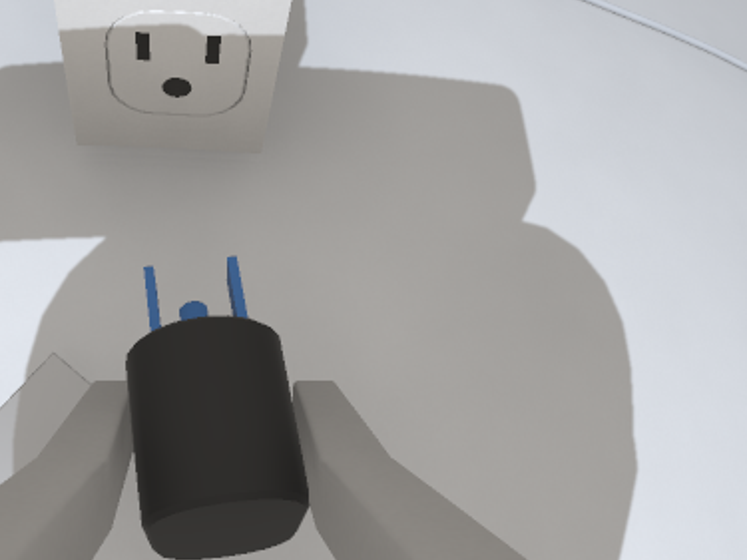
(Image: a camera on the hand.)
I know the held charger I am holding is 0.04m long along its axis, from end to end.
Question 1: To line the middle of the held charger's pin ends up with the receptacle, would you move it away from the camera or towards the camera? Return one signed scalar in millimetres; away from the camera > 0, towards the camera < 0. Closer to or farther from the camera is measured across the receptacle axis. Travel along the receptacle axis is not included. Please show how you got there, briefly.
Tip at [191, 288], receptacle at [177, 67]
Gap along the axis ≈ 44.6 mm
Pushed straight in, it lands at [203, 84]
Its miss has a component of 16.1 px away from the camera
Scale that way ≈ 3.52 px/mm
Offset = 16.1 / 3.52 = 4.6 mm
Final answer: -4.6
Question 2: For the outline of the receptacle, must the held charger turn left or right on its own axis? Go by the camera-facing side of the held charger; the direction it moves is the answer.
Right
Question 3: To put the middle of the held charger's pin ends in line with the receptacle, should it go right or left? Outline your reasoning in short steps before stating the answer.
Tip at [191, 288], receptacle at [177, 67]
Gap along the axis ≈ 44.6 mm
Pushed straight in, it lands at [203, 84]
Its miss has a component of 26.9 px right
Scale that way ≈ 5.29 px/mm
Offset = 26.9 / 5.29 = 5.1 mm
Final answer: Left
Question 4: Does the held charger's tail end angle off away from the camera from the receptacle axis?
No
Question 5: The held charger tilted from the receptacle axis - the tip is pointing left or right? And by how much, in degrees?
9° left
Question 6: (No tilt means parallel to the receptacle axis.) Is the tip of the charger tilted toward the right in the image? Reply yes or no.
no
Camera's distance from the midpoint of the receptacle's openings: 13.8 cm
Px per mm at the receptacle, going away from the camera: 3.6
